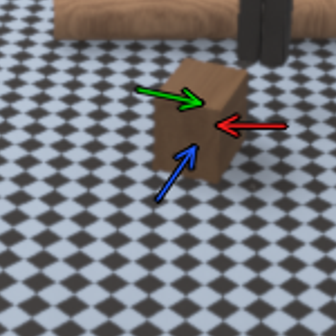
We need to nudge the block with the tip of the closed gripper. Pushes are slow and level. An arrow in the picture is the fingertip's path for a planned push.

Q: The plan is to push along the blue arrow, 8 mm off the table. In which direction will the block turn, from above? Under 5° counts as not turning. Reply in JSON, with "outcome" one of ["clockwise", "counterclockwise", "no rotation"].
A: {"outcome": "no rotation"}

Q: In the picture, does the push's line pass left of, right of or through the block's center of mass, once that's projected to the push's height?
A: Through it

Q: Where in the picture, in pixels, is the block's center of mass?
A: (201, 119)

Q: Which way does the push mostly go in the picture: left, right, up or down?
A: up

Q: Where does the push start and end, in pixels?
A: From (157, 199) to (194, 147)
